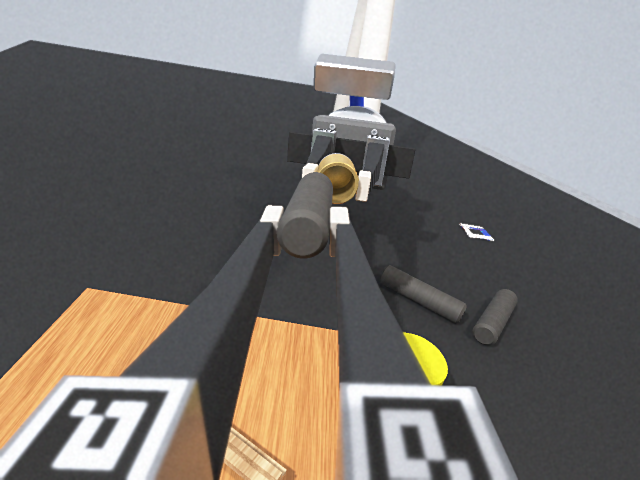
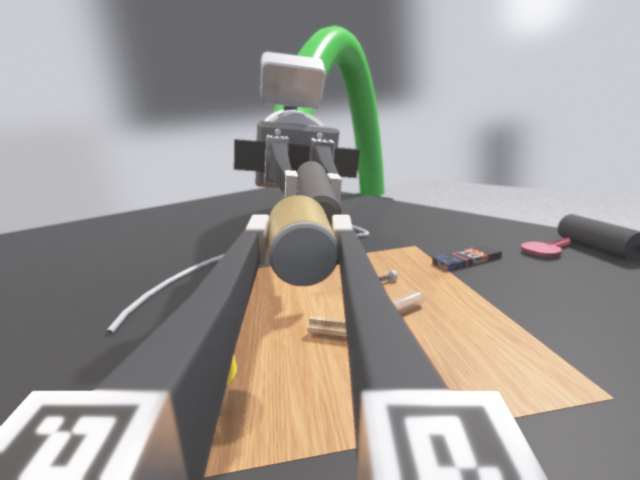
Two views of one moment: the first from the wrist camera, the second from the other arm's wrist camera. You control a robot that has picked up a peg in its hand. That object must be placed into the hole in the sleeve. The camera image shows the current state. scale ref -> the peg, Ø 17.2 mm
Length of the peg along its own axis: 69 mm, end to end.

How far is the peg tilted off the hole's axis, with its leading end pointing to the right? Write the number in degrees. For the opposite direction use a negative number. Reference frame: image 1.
+2

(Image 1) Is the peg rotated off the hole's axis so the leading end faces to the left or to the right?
right

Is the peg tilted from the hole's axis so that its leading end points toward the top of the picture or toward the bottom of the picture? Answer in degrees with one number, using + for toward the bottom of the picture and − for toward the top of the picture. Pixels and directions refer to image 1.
+1

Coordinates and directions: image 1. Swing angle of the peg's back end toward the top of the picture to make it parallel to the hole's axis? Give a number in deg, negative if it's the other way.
-1
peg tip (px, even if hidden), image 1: (315, 188)
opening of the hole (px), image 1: (337, 183)
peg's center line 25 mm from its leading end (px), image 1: (312, 201)
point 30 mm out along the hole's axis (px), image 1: (338, 198)
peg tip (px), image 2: (321, 216)
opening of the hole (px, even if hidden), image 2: (297, 222)
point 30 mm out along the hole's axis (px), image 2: (293, 199)
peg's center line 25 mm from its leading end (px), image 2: (317, 198)
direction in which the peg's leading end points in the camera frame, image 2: [0.09, 0.41, -0.91]
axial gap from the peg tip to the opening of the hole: 9.7 mm
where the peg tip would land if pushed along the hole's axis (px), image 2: (325, 225)
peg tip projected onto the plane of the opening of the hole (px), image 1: (316, 184)
